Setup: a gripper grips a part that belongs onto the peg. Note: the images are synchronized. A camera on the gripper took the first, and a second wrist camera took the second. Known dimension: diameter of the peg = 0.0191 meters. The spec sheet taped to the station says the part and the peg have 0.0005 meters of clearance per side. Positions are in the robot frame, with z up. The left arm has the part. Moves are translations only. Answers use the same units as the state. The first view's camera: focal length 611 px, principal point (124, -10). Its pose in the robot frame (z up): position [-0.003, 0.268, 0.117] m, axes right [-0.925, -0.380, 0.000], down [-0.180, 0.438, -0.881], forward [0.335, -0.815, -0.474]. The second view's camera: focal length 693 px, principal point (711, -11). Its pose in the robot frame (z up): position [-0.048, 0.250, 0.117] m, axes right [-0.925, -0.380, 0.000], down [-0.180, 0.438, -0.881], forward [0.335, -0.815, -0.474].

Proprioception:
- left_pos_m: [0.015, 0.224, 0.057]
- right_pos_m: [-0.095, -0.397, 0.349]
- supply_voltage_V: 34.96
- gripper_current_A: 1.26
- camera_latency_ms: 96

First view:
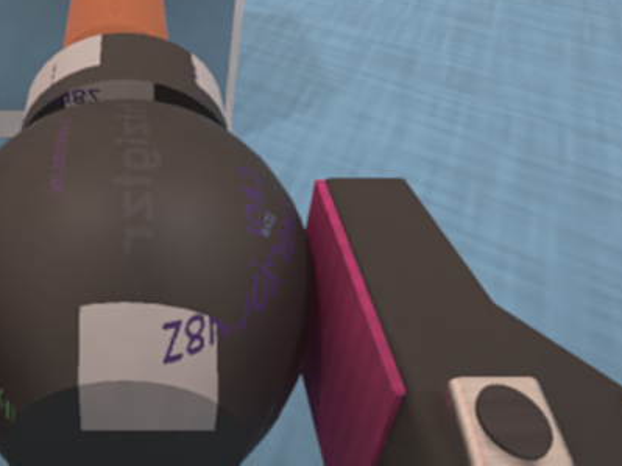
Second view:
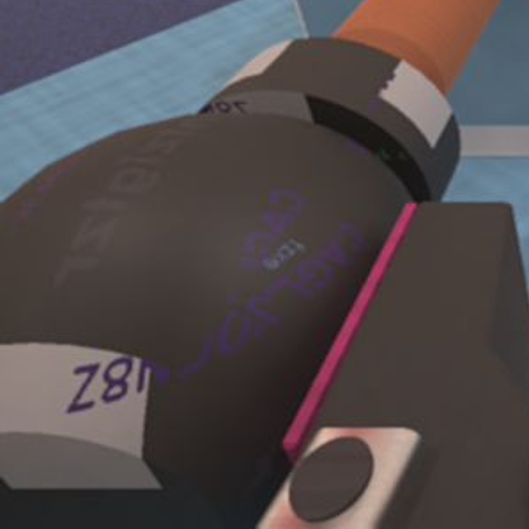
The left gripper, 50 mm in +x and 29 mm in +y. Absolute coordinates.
[0.065, 0.253, 0.057]
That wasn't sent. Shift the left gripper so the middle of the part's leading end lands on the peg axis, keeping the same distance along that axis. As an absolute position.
[0.016, 0.225, 0.056]
